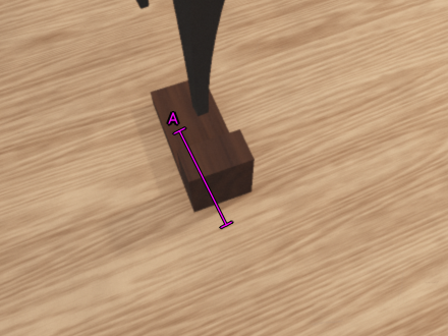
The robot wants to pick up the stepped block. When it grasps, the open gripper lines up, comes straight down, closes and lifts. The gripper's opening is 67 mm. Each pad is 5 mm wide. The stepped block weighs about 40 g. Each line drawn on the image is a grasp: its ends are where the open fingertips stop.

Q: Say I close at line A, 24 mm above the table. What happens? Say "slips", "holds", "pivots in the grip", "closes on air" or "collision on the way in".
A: holds
